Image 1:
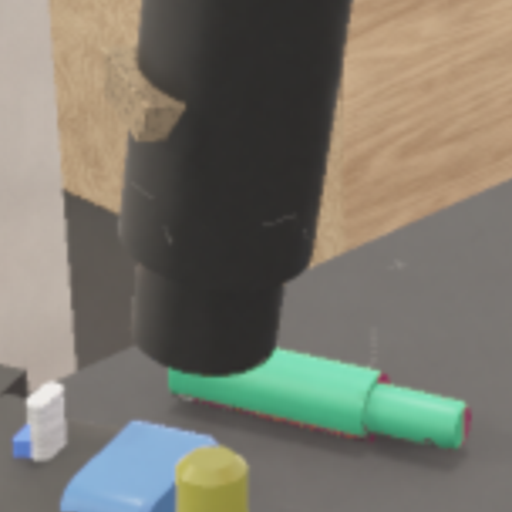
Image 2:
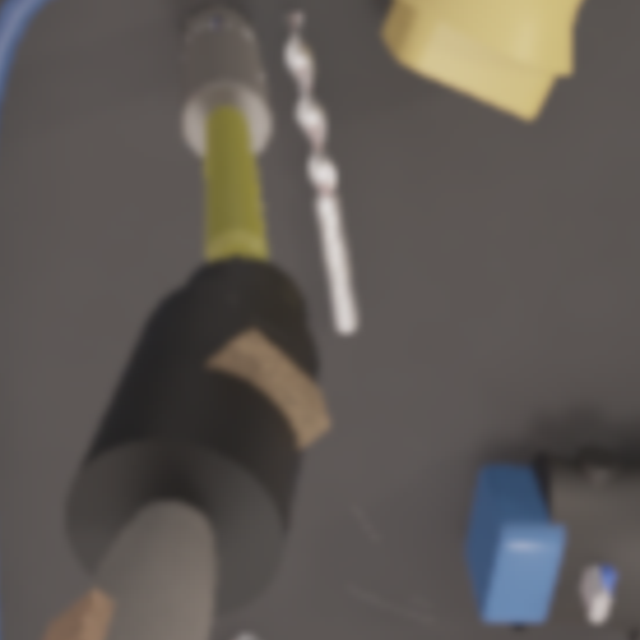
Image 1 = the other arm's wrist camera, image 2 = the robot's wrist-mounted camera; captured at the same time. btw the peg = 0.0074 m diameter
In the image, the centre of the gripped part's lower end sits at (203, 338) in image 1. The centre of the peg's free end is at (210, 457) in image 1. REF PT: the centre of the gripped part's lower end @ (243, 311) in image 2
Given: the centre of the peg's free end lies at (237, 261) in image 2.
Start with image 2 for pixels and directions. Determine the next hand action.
Tilt the gripped part's back end 10° right, pivoting on its leading end. Then guide it straight on.
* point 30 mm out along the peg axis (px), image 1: (199, 186)
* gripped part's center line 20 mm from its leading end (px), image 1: (226, 159)
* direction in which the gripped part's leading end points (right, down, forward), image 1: [-0.15, 0.76, 0.63]
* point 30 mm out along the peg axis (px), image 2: (246, 387)
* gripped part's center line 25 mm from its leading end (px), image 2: (206, 428)
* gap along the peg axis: 13.7 mm
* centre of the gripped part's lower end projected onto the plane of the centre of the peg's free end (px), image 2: (239, 260)
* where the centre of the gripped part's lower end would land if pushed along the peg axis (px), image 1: (208, 457)
